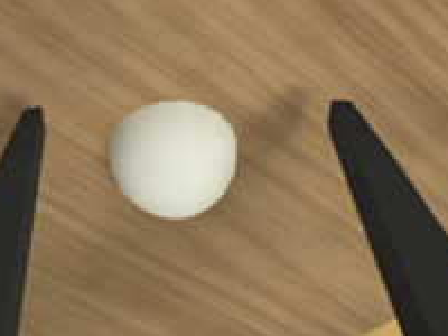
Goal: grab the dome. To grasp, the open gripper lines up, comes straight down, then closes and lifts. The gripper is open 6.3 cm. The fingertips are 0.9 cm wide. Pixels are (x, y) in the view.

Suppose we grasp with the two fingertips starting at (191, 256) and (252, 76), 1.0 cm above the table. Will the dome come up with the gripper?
No.
